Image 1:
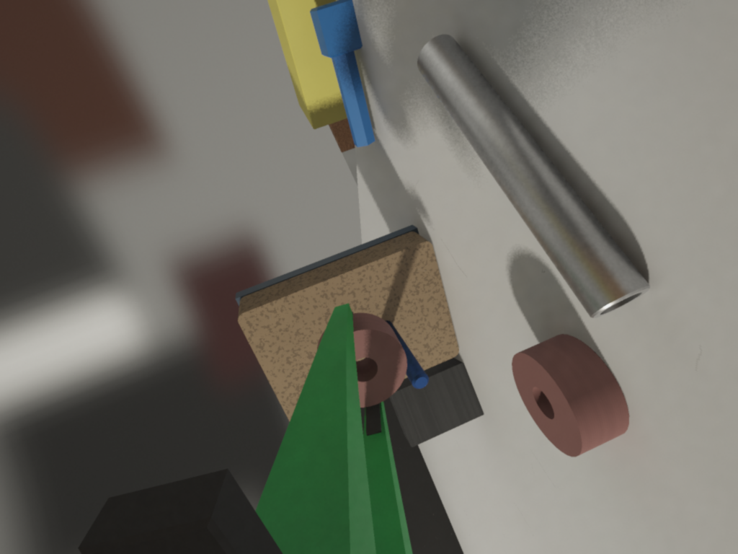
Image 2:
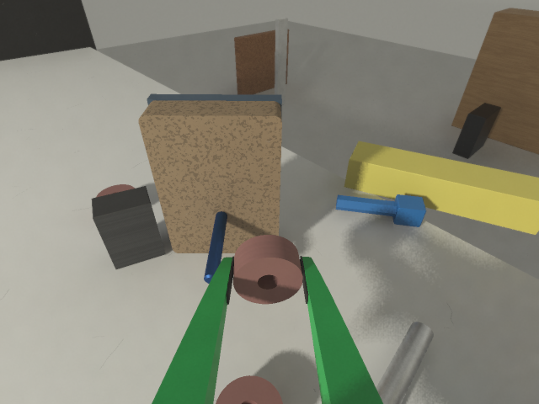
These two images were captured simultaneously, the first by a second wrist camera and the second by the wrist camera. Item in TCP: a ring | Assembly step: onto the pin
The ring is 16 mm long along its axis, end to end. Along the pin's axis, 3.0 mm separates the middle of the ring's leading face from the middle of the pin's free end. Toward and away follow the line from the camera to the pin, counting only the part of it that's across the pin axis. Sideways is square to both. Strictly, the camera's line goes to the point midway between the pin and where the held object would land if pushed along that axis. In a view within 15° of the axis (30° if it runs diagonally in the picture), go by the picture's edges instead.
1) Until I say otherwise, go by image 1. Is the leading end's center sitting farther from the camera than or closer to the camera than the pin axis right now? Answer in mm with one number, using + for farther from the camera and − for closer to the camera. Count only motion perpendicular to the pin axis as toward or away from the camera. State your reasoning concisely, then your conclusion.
Image 1: leading end at (357, 349), pin at (421, 382)
Image 2: leading end at (266, 258), pin at (210, 280)
Let g be the gap along the axis, d the offset away from image 1's camera, and s the offset to the right in image 1
s ≈ -17.3 mm
In image 1 it looks -24.6 mm out along the axis: 0.66 g + 0.75 d + 0.05 s = -24.6
In image 2 it looks 26.2 mm across the axis (right is positive): -0.94 d + 0.34 s = 26.2
Solving: g = 2.8 mm, d = -34.1 mm
Answer: -34.1

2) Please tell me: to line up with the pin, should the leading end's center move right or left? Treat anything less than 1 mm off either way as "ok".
right

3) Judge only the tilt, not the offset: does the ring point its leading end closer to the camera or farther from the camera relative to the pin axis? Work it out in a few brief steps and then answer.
Leading end at (357, 349)
10 mm back along its center line: (361, 362)
If it were straight, that would be at (363, 362)
The difference has a component of 1.3 px closer to the camera
At about 2.14 px/mm, that's 1.3 / 2.14 = 0.6 mm
Its tail end leans asin(0.6 / 10) = 3° that way, so its leading end points farther from the camera
Answer: farther
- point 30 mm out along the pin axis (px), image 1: (449, 427)
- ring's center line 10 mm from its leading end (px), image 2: (267, 273)
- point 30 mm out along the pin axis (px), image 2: (202, 330)
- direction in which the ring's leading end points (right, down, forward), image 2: [-0.07, -0.59, 0.81]
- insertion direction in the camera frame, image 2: [-0.02, -0.63, 0.78]
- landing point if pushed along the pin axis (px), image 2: (266, 254)
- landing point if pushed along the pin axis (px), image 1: (355, 346)

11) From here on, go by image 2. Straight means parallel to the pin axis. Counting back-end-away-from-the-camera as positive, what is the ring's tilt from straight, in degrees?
-3 degrees
